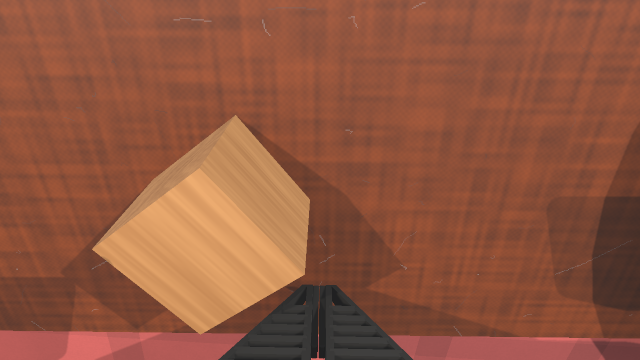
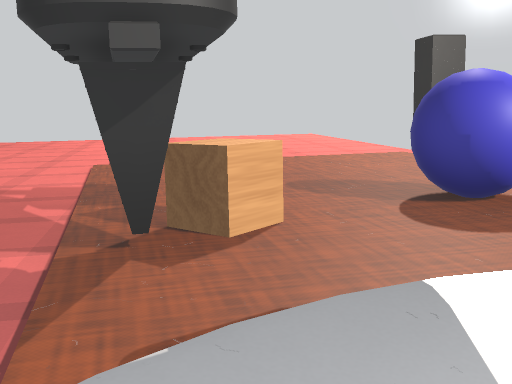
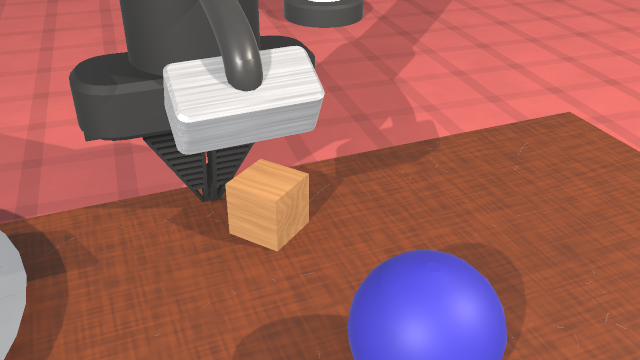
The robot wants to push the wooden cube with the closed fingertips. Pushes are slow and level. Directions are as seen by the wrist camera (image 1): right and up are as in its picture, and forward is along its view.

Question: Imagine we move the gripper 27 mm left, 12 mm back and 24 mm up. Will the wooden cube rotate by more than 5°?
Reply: Yes.

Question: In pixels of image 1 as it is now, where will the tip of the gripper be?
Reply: [225, 219]

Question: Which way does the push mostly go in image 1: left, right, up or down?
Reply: left
